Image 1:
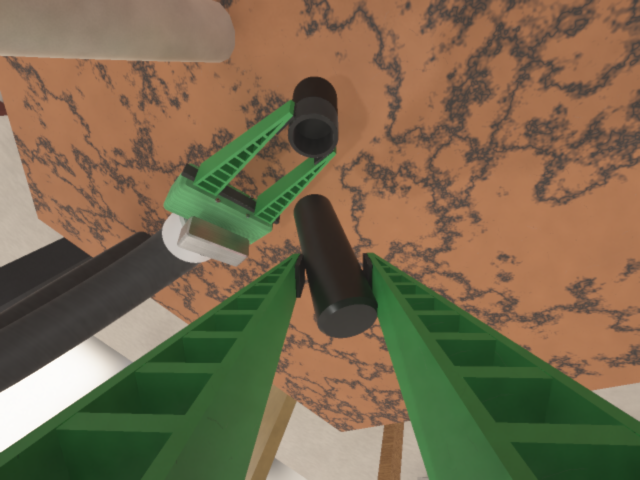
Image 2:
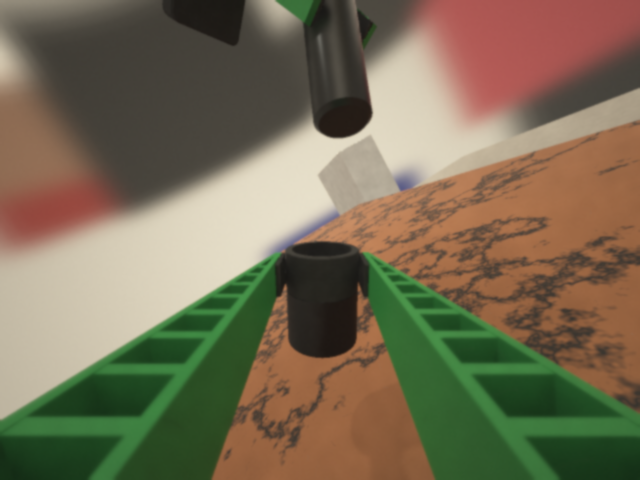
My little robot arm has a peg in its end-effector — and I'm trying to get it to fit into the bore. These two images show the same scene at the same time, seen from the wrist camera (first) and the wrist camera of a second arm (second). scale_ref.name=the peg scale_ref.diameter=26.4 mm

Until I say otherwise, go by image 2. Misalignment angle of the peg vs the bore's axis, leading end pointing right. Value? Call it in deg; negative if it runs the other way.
6
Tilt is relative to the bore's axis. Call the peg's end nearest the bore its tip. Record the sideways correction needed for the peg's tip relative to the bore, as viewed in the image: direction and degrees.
Left, 6°
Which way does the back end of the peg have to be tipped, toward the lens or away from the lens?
Toward the lens
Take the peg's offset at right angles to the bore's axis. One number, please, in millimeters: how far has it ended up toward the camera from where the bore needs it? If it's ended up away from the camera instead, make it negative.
+8 mm
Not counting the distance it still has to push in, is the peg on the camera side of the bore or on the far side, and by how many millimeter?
On the camera side, 8 mm.
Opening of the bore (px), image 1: (313, 138)
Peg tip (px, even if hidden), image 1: (312, 210)
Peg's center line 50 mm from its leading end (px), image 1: (329, 259)
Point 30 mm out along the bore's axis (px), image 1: (311, 165)
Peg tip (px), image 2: (343, 123)
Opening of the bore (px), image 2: (321, 248)
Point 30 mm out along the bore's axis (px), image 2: (321, 189)
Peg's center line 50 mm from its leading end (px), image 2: (331, 31)
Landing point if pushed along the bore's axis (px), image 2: (341, 252)
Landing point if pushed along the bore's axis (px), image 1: (314, 151)
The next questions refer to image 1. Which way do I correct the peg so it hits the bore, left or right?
left
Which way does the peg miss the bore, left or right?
right
